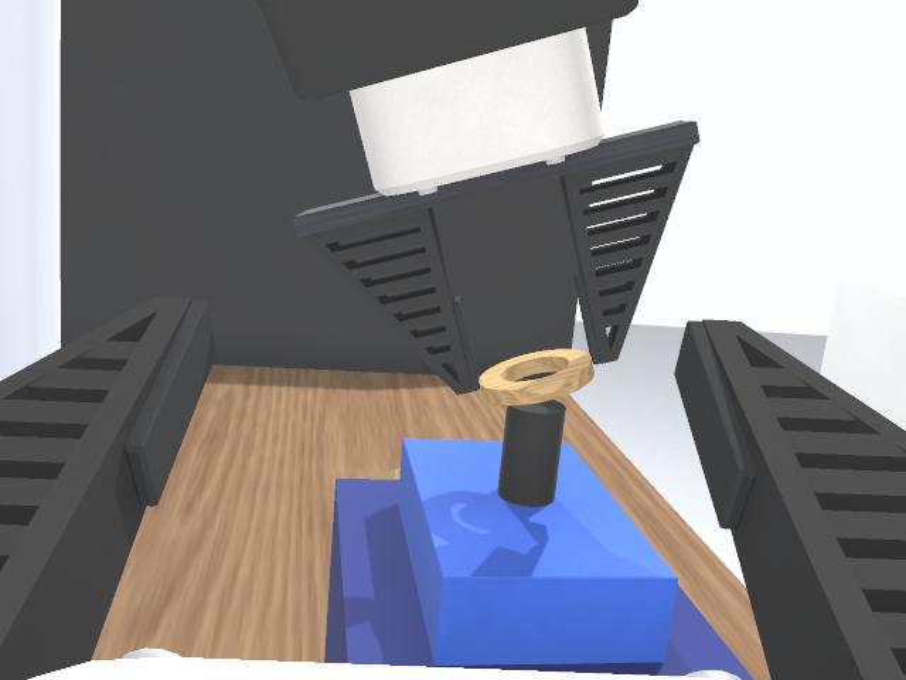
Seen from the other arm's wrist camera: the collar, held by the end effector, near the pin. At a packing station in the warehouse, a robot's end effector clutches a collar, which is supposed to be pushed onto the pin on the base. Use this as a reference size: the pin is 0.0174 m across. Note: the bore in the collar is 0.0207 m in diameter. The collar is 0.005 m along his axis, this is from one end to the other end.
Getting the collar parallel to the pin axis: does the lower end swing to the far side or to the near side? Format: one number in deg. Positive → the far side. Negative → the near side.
-4
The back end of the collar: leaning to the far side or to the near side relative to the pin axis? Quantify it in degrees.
Near side, 4°
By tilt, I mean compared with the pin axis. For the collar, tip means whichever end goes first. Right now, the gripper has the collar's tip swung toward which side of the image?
Right
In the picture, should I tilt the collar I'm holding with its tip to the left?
Yes
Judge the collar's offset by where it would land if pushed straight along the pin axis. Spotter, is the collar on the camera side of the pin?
No
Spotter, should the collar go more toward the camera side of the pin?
Yes
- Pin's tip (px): (536, 404)
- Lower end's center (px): (538, 384)
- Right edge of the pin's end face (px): (566, 408)
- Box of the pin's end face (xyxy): [507, 395, 565, 414]
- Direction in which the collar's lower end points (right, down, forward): [0.23, 0.94, 0.24]
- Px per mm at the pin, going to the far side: 1.0
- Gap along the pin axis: 5.5 mm
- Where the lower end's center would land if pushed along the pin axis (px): (536, 401)
